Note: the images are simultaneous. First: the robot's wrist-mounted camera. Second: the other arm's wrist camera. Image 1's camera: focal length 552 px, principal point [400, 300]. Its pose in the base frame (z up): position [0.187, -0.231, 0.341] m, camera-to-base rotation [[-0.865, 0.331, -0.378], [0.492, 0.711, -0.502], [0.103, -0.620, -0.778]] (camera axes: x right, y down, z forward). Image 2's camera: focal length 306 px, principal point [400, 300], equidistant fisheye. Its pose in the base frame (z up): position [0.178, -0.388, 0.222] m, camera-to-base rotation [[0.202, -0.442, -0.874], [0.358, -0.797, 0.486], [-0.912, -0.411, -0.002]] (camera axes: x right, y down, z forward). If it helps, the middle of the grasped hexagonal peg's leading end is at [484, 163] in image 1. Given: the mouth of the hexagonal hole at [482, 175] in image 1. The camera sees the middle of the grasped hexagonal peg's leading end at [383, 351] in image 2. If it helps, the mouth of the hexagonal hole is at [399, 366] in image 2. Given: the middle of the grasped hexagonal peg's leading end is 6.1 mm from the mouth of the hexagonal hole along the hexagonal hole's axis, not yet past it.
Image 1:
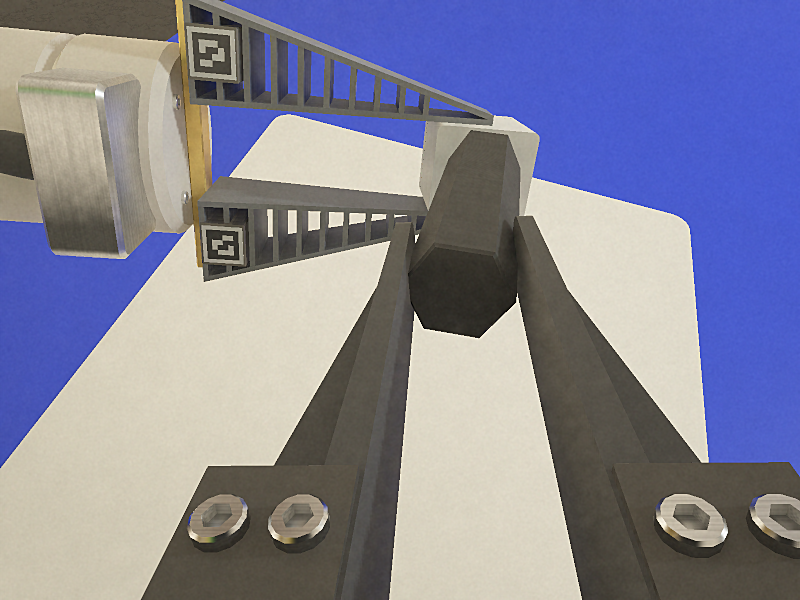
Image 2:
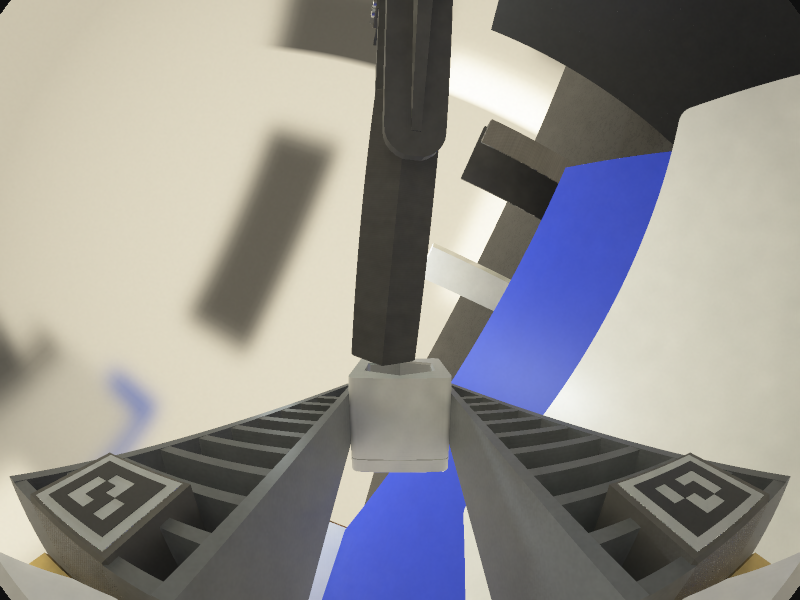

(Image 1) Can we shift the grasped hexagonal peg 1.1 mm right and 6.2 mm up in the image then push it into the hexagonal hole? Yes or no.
No. That move goes the wrong way. Swing the grasped hexagonal peg's tail end 15° right and 4° up in the image, pivoting on its tip. Move the grasped hexagonal peg 1.1 mm right and 6.2 mm down in the image. Then slide it straight in.
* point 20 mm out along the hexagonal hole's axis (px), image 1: [494, 190]
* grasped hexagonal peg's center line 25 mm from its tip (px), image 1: [479, 187]
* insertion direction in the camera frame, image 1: [-0.07, -0.46, 0.89]
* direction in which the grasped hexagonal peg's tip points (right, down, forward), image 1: [0.19, -0.52, 0.83]
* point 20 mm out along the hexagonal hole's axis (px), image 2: [399, 314]
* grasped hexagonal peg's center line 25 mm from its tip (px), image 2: [389, 286]
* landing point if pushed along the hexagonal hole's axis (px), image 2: [383, 367]
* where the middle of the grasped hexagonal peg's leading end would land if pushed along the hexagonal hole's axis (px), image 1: [481, 159]

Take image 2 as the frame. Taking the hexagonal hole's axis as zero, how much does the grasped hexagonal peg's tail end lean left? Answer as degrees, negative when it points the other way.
-5

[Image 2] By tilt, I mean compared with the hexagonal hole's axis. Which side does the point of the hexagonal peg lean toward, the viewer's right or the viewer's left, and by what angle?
The viewer's left, 5°
